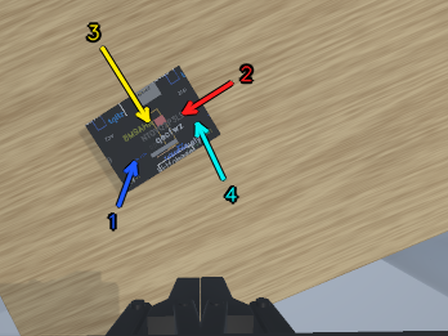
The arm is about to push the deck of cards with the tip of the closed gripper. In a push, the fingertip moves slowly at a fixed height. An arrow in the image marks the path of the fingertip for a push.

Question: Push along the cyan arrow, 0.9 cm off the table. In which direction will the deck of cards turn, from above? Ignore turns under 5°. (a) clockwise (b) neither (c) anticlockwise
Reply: c
